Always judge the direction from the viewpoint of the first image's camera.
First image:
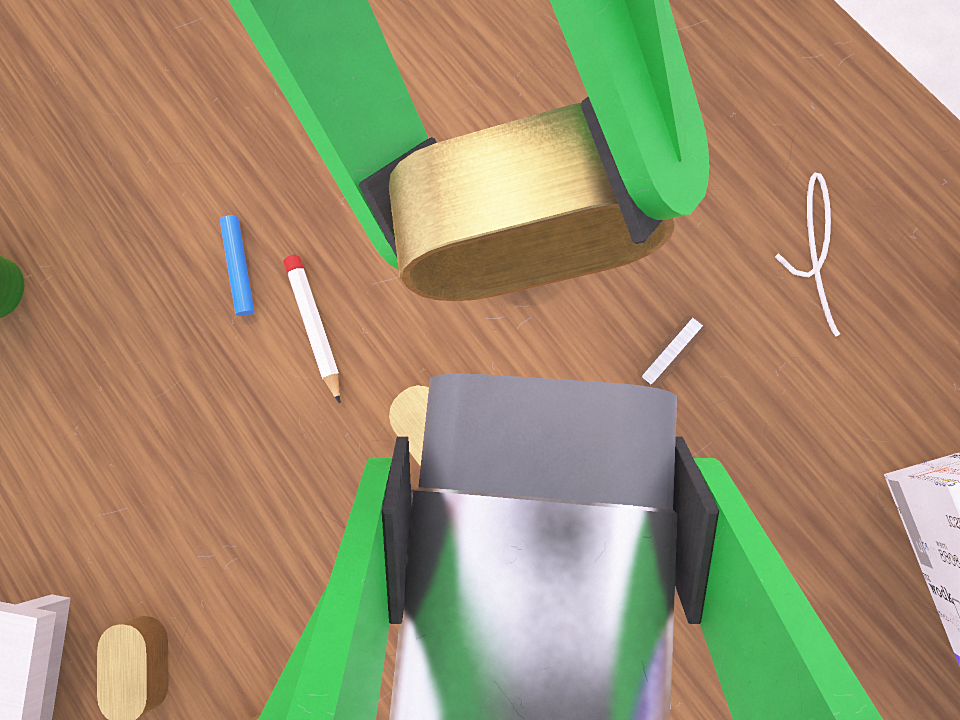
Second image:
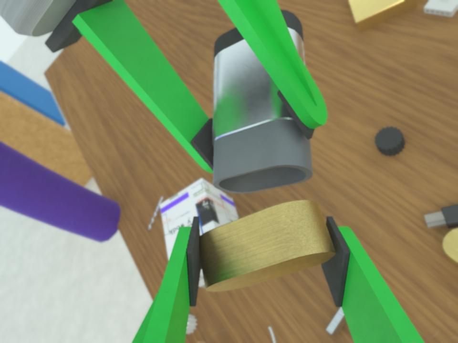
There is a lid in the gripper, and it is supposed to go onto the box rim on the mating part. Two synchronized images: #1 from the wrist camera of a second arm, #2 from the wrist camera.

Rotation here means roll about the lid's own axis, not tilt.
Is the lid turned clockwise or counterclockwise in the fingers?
Clockwise
